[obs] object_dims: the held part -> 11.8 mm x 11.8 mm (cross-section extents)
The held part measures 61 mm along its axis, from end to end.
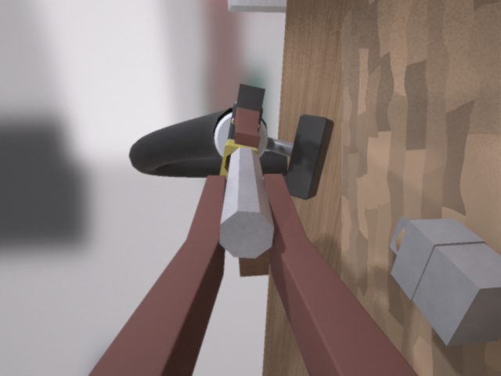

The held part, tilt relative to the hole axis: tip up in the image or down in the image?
up

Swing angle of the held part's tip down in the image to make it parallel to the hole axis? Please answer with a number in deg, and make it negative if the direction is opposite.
6

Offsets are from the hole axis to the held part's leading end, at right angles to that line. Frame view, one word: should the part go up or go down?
down

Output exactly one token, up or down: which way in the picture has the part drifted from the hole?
up

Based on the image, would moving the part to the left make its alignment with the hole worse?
No

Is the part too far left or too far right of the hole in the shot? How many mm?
Right, 2.4 mm

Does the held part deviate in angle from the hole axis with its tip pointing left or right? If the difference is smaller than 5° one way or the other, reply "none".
none
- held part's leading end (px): (244, 160)
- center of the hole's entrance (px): (239, 164)
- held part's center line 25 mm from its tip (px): (245, 180)
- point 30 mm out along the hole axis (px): (239, 178)
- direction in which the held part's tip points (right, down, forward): [-0.03, -0.36, 0.93]

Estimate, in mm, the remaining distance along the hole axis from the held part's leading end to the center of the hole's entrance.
Unclear from nearly end-on: probably 3 to 17 mm. A look from the side would settle it.
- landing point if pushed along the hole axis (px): (243, 156)
